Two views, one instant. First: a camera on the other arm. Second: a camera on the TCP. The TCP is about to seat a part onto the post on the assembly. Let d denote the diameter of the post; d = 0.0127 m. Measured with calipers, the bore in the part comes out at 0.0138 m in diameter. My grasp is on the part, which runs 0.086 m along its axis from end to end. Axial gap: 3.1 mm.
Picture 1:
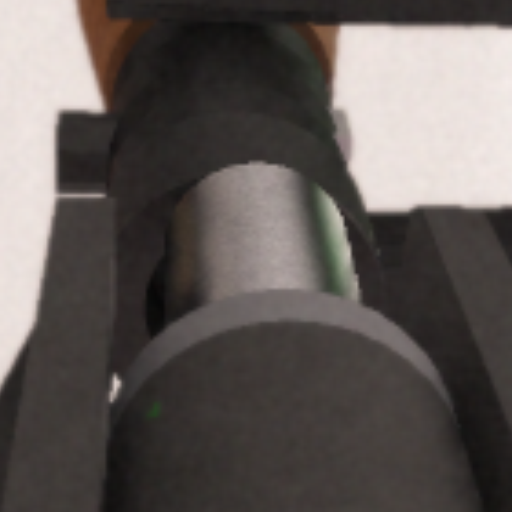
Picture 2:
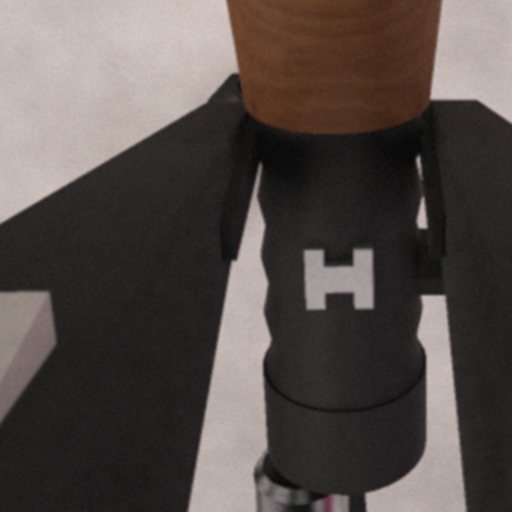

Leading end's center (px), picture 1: [239, 307]
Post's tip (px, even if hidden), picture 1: [254, 242]
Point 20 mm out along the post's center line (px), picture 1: [242, 146]
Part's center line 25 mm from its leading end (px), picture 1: [227, 185]
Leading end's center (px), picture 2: [347, 439]
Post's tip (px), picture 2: [300, 462]
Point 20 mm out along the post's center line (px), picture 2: [294, 335]
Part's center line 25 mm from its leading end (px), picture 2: [342, 276]
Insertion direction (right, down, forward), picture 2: [0.01, 0.94, 0.34]
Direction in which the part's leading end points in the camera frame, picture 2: [0.01, 0.94, 0.34]
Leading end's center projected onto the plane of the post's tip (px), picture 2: [347, 458]
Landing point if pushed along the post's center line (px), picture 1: [240, 325]
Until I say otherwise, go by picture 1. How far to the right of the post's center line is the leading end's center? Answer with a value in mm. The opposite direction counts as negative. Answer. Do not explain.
-1.6
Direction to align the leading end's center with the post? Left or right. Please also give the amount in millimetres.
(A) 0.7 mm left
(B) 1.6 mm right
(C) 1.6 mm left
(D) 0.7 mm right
B
